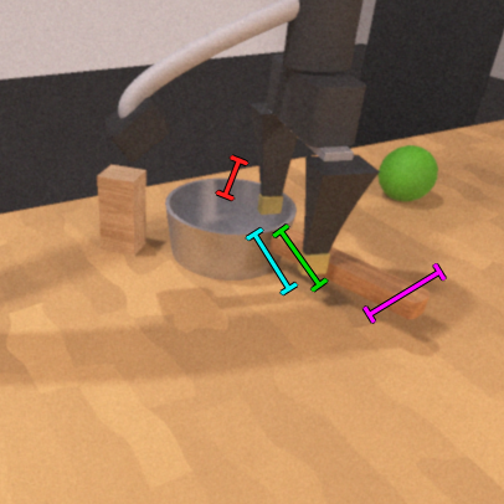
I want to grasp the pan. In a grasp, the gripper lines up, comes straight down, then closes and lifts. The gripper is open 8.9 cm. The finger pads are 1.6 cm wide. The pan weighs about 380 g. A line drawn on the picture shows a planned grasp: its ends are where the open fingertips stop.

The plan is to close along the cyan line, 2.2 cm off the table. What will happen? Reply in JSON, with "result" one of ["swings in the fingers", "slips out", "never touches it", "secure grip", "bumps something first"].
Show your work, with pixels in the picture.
Open fingertips: (254, 234) and (288, 288)
Way in: clear.
The fingers overlap it by 2.6 cm from their tips.
Width at the pads: 1.8 cm
Once gripped, the pads press on it about 20° from head-on.
Weight: about 380 g
Center of mass: (236, 237), 4.6 cm horizontally from the middle of where it's gripped
That's more twist than the pads can resist.
Answer: {"result": "swings in the fingers"}
